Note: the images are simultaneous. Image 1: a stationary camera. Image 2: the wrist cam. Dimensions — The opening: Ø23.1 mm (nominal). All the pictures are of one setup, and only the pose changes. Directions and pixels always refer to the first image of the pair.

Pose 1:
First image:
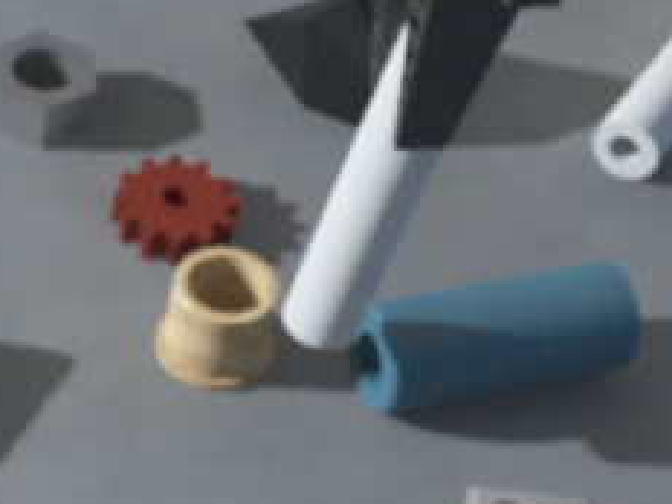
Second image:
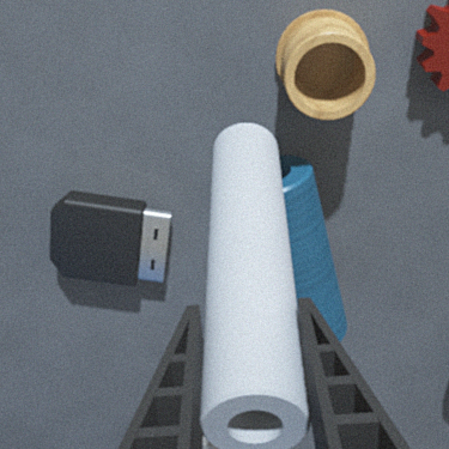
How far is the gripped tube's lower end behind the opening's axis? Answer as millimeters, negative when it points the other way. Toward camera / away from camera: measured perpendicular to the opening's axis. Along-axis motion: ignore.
-20.0
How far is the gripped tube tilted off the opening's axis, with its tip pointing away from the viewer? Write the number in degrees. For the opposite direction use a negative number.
-4
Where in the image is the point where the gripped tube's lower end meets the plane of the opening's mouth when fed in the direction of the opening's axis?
(311, 355)
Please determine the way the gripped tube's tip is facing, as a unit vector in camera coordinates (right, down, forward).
[-0.16, 0.65, 0.74]

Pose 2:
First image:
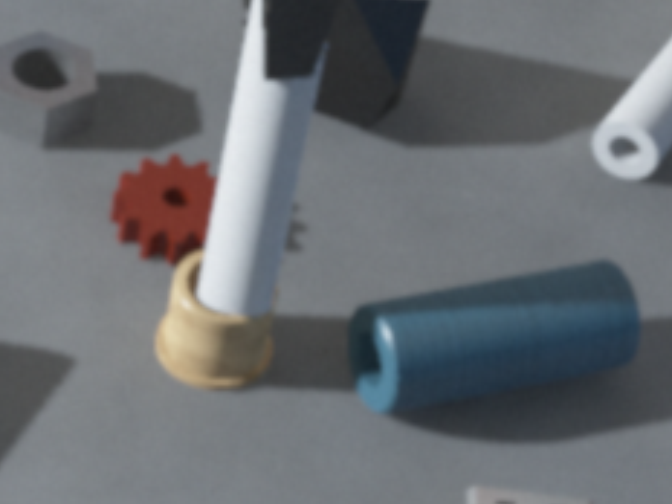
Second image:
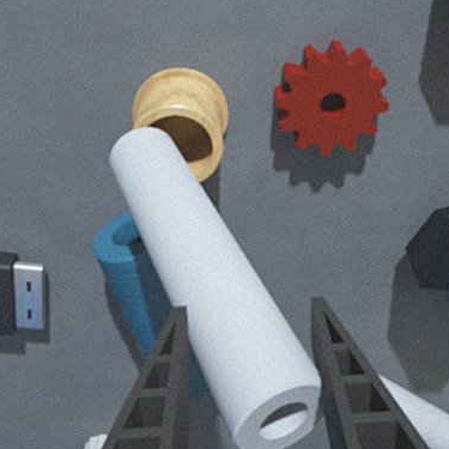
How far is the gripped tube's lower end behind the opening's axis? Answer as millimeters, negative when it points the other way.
-9.7
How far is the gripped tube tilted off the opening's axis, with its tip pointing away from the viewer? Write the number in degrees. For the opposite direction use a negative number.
-22
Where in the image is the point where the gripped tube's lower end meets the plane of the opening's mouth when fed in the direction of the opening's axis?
(232, 310)
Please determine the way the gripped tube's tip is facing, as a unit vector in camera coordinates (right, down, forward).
[-0.10, 0.87, 0.49]

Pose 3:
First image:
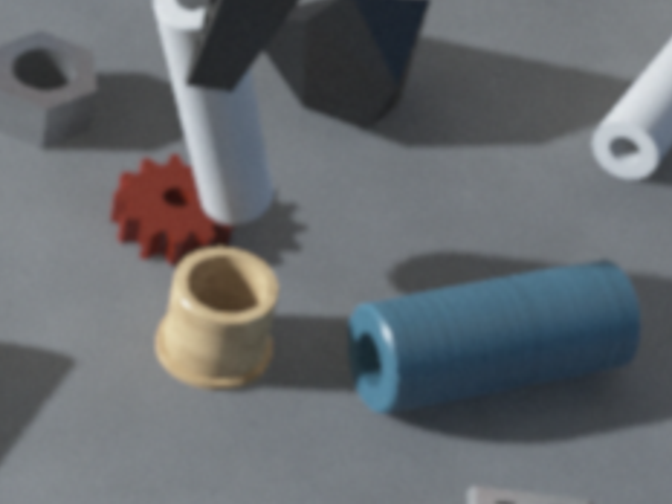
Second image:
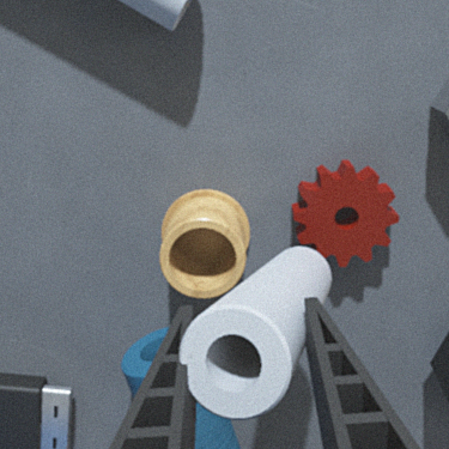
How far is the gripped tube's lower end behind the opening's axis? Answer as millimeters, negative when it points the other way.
33.0
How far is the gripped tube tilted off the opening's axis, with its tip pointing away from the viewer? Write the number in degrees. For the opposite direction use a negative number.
17
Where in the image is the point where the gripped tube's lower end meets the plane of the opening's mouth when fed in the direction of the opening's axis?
(235, 203)
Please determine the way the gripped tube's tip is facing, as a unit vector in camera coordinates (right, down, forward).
[0.26, 0.42, 0.87]

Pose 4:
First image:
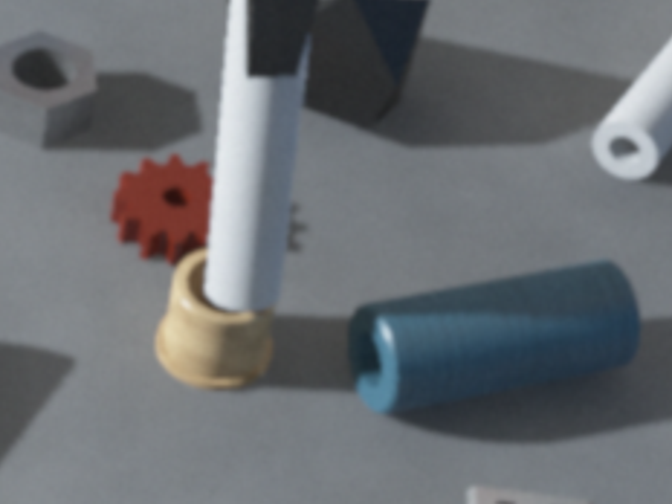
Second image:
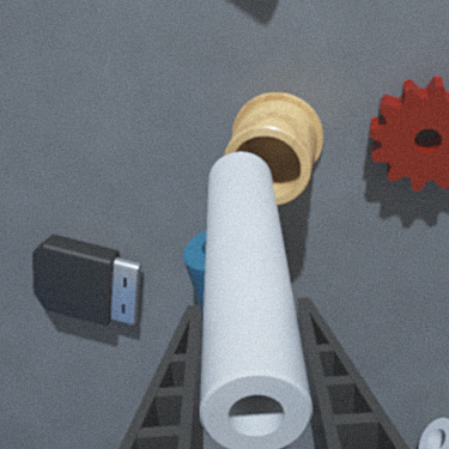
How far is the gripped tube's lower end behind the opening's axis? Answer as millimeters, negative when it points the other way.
-6.7
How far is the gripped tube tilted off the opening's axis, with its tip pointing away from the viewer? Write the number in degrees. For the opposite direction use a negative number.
-12
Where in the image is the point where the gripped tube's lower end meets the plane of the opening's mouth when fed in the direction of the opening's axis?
(240, 304)
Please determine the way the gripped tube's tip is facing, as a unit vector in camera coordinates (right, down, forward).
[0.02, 0.79, 0.61]

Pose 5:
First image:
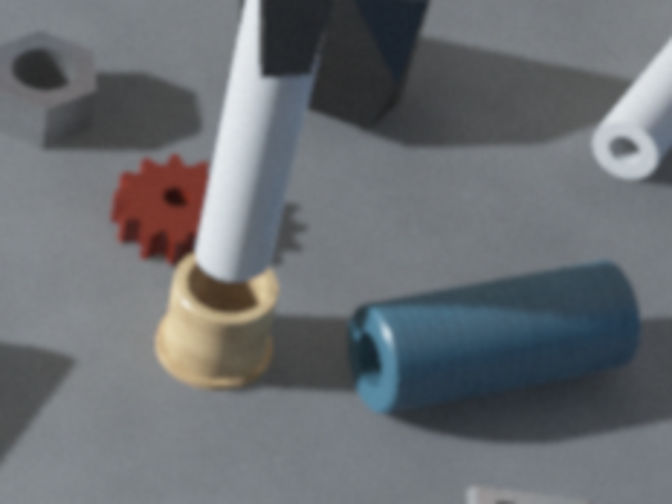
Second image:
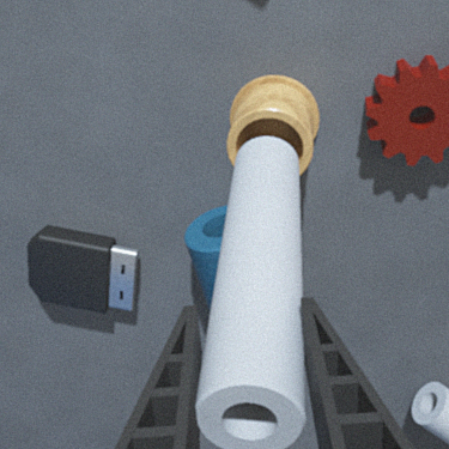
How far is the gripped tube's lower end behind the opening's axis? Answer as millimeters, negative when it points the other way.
0.1
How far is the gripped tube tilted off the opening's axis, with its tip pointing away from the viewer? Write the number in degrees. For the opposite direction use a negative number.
-3
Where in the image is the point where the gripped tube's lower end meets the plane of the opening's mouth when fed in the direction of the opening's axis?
(227, 284)
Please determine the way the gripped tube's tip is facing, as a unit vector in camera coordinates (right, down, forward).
[-0.03, 0.67, 0.75]
